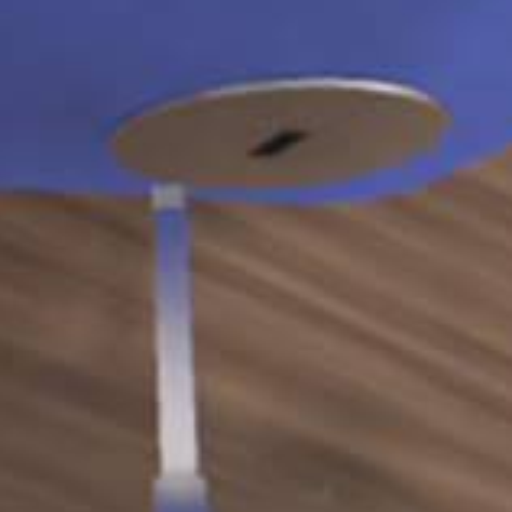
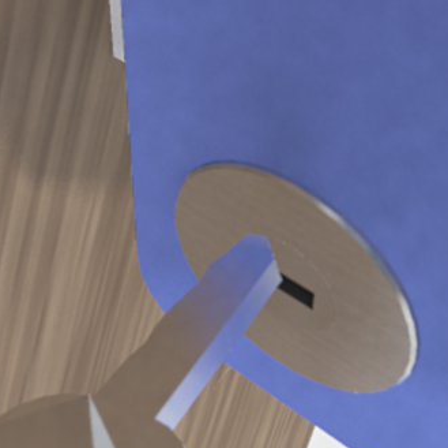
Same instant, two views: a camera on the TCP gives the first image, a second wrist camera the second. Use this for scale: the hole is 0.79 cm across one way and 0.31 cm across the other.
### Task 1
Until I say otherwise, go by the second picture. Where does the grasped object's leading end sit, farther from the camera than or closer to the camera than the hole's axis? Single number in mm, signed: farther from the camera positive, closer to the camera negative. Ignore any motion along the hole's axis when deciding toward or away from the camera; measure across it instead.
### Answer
-10.3
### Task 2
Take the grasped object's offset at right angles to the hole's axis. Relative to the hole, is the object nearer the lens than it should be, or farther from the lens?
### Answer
Nearer
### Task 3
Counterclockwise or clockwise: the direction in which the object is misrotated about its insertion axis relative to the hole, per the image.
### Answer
counterclockwise
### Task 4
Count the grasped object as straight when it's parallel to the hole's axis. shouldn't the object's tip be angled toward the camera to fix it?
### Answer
yes
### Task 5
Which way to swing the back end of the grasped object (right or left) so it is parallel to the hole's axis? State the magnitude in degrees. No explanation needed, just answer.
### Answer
left, 4°
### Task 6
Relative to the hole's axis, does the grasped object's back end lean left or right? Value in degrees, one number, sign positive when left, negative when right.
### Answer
-4
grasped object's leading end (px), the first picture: (167, 190)
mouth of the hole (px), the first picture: (277, 144)
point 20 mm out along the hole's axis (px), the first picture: (297, 367)
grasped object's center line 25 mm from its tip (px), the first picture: (180, 496)
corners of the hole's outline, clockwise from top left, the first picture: (242, 155), (283, 130), (313, 132), (271, 157)
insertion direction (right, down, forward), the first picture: [-0.06, -0.94, 0.33]
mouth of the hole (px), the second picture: (283, 282)
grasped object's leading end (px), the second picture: (260, 245)
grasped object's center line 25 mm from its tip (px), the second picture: (118, 429)
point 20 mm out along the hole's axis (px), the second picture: (169, 410)
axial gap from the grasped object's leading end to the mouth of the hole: 4.9 mm
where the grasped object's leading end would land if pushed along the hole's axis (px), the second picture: (288, 215)
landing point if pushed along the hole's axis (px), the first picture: (164, 136)
